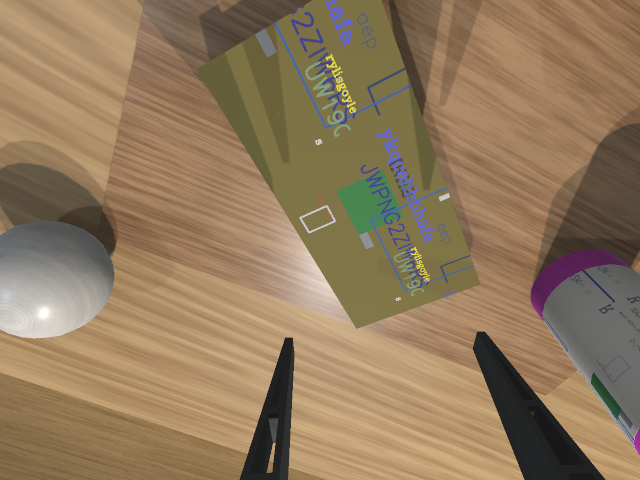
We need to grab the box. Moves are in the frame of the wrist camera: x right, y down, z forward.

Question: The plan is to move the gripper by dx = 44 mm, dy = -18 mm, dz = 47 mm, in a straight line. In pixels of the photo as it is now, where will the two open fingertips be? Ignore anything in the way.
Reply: (391, 280) and (526, 275)

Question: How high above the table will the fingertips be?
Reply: 34 mm

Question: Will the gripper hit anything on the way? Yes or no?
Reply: No
